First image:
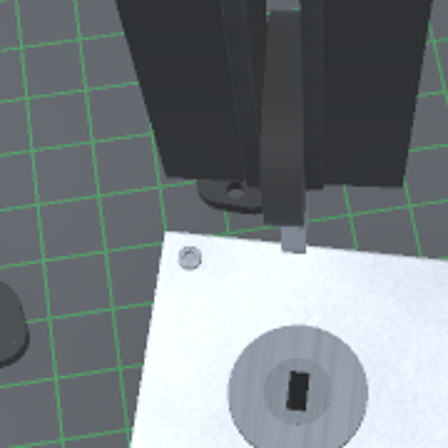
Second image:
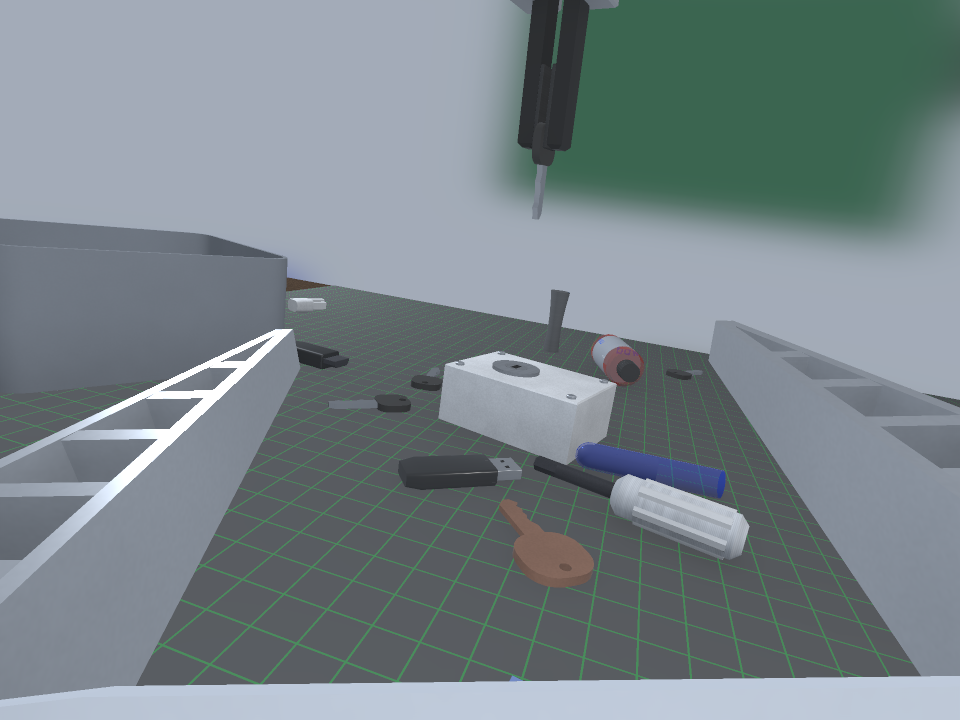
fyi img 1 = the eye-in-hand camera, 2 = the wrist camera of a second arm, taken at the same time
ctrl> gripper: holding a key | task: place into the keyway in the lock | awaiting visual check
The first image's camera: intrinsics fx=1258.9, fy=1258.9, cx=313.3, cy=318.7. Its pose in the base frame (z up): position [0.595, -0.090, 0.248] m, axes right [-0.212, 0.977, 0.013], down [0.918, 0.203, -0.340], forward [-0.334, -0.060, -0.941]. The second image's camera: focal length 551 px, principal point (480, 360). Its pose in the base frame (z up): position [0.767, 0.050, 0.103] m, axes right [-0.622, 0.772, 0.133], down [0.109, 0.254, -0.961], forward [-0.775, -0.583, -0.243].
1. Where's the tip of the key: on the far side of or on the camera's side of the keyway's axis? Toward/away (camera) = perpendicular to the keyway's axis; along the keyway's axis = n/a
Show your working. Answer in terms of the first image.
The first image: tip at (294, 245), keyway at (298, 391)
The second image: tip at (535, 219), keyway at (516, 366)
Let g be the gap along the axis, d the offset away from the first image's camera, and s the offset to the right in the first image
s ≈ -0.5 mm
In the first image it looks 17.6 mm out along the axis: 0.29 g + 0.96 d = 17.6
In the second image it looks 72.1 mm out along the axis: 0.97 g + 0.23 d - 0.09 s = 72.1
Solving: g = 75.3 mm, d = -4.4 mm
Answer: Camera's side

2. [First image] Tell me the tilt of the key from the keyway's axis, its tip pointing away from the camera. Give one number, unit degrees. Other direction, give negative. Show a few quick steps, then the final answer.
Tip at (294, 245)
30 mm back along its center line: (288, 138)
If it were straight, that would be at (294, 125)
The difference has a component of 12.7 px towards the camera
At about 9.04 px/mm, that's 12.7 / 9.04 = 1.4 mm
Its back end leans asin(1.4 / 30) = 3° that way, so its tip points away from the camera
Answer: 3
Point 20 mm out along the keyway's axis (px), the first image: (298, 356)
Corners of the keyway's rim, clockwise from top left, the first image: (290, 370), (310, 373), (305, 411), (285, 409)
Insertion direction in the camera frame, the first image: [-0.01, 0.34, 0.94]
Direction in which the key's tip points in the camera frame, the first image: [0.00, 0.29, 0.96]
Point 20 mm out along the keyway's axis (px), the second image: (522, 329)
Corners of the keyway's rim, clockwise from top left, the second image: (510, 366), (516, 364), (522, 366), (515, 368)
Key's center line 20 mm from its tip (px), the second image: (540, 176)
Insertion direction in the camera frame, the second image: [-0.13, 0.96, 0.24]
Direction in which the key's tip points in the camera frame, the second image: [-0.10, 0.96, 0.28]
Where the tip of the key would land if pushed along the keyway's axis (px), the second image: (512, 367)
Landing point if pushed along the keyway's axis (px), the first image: (295, 413)
